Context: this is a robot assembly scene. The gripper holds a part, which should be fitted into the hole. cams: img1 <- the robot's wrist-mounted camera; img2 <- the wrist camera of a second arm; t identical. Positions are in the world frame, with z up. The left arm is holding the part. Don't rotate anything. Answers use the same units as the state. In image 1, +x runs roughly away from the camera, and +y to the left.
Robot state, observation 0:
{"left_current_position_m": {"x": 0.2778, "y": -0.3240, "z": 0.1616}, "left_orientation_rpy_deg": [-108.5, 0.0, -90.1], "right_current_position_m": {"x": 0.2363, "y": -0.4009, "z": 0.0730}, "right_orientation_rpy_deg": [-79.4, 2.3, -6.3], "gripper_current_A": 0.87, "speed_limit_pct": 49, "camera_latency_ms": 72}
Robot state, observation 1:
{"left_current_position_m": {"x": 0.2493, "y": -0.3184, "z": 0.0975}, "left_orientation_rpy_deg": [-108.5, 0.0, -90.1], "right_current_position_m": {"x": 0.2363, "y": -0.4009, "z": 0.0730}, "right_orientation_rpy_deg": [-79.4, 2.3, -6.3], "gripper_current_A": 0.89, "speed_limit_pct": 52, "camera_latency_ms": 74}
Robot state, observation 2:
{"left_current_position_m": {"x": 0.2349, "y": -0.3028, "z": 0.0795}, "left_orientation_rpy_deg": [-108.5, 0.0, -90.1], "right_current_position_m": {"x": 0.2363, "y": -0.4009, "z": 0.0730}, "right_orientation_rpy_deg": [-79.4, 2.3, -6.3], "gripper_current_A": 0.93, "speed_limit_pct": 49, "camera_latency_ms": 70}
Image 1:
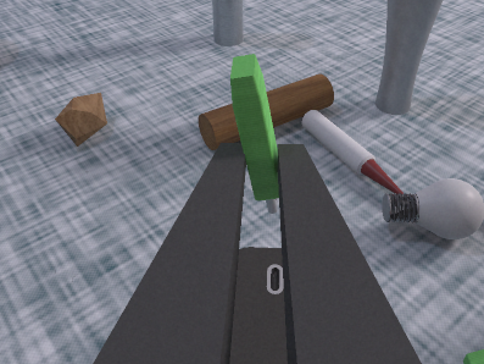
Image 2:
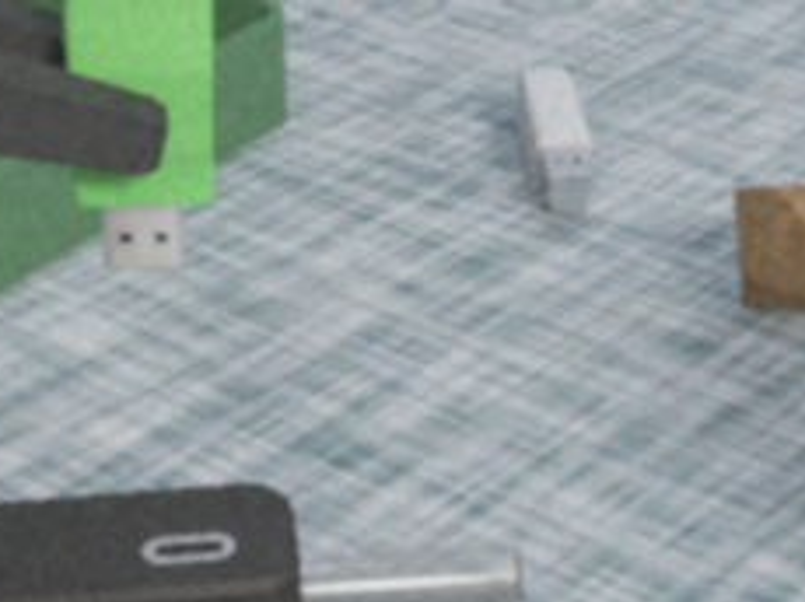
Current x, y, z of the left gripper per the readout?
{"x": 0.2349, "y": -0.3028, "z": 0.0795}
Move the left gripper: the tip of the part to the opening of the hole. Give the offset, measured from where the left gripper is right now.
{"x": 0.0020, "y": -0.0016, "z": -0.0345}
